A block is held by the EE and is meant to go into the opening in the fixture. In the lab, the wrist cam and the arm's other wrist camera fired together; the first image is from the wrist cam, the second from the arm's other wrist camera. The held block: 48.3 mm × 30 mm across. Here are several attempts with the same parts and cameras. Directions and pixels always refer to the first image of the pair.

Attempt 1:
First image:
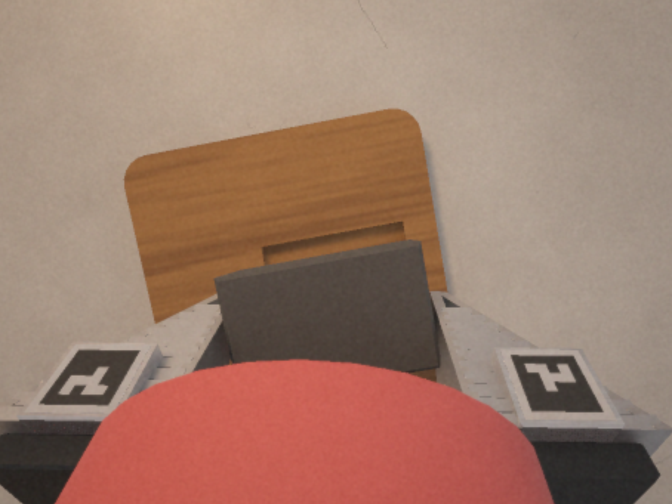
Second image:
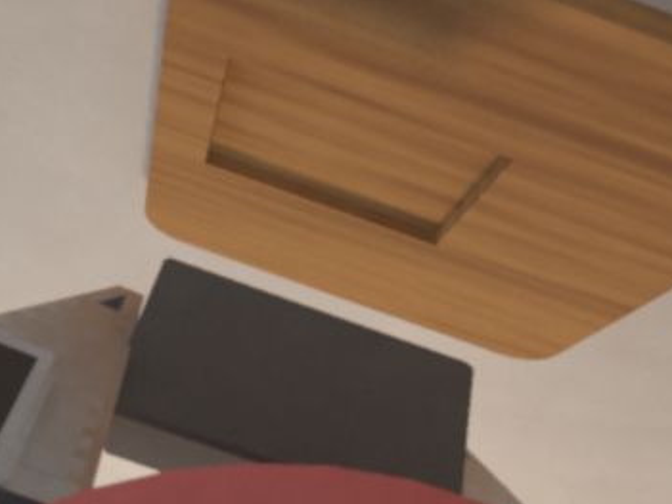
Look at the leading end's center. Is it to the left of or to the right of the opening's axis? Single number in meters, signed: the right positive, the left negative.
0.0003
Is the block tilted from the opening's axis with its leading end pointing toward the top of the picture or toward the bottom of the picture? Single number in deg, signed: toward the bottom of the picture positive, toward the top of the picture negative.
0
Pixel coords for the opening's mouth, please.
(340, 281)
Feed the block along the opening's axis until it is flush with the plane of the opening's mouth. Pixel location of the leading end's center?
(341, 287)
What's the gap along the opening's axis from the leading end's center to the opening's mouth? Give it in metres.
0.0390 m

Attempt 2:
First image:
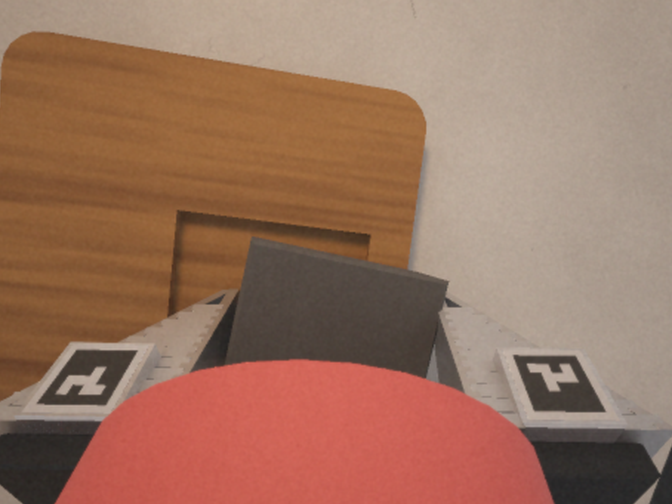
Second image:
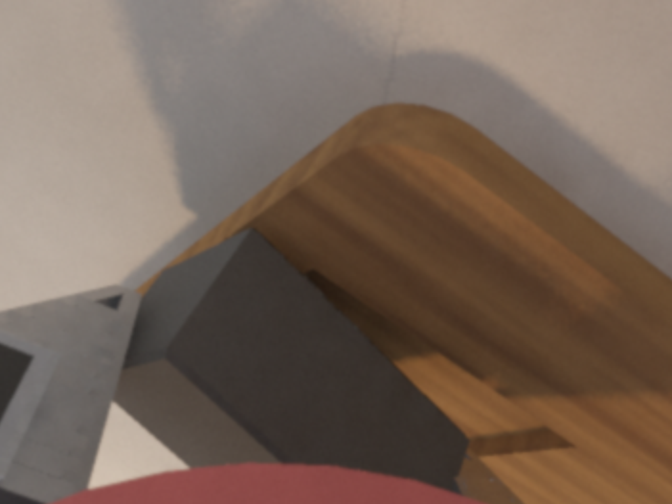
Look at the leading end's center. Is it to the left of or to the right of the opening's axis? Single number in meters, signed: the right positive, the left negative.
0.0164
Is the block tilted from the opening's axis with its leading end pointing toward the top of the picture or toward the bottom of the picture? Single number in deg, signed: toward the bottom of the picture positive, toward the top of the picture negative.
-1
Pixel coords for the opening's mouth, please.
(269, 285)
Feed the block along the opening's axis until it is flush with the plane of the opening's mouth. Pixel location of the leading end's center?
(326, 303)
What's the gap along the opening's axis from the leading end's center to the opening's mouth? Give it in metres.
0.0037 m
